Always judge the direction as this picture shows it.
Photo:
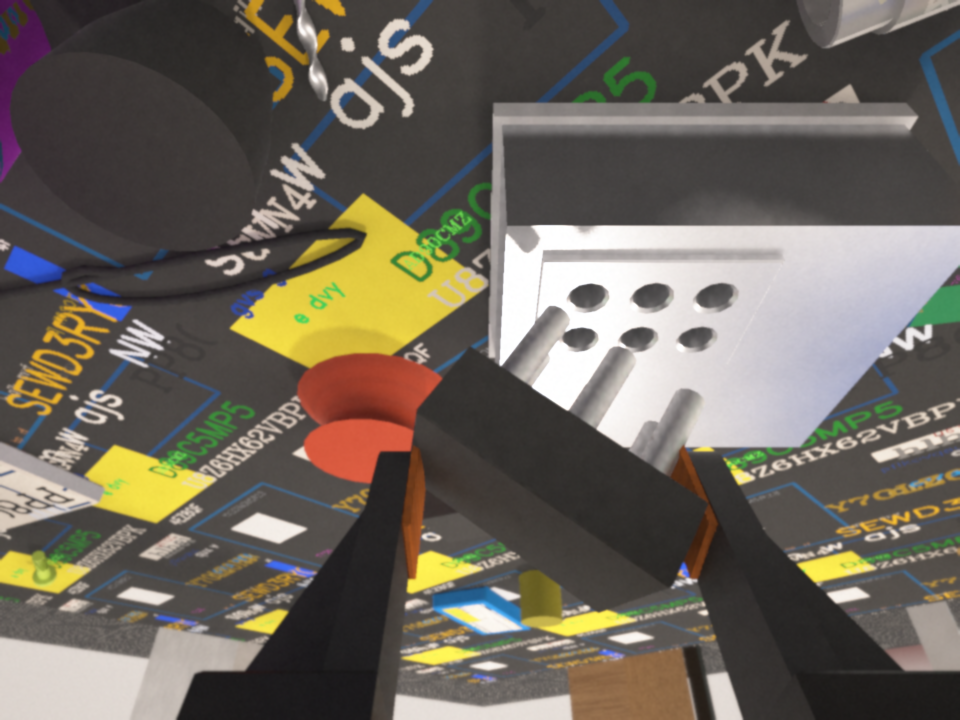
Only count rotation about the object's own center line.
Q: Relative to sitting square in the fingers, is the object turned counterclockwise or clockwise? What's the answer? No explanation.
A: Clockwise
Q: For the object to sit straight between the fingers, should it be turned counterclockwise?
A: Yes
